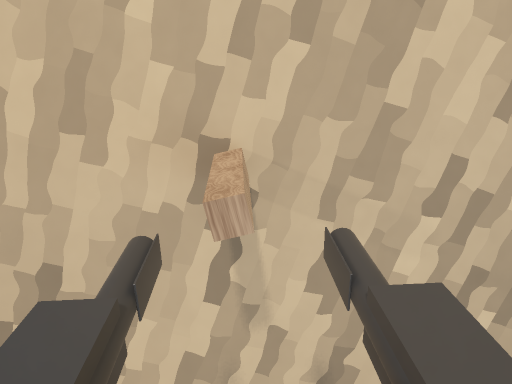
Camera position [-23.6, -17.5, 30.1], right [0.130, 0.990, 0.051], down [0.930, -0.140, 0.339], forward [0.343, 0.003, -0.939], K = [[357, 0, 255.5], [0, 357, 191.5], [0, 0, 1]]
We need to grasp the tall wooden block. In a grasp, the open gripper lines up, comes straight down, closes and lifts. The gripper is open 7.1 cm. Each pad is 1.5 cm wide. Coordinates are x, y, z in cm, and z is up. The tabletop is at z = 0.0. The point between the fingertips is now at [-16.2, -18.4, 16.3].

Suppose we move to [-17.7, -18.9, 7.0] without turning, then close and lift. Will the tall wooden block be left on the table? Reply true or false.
true

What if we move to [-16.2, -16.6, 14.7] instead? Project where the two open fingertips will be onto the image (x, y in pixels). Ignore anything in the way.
[204, 227] and [353, 221]

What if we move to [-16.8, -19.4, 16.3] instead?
[132, 240] and [299, 233]

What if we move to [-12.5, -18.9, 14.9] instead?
[170, 301] and [311, 294]

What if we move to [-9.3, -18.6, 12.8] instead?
[194, 323] and [314, 317]
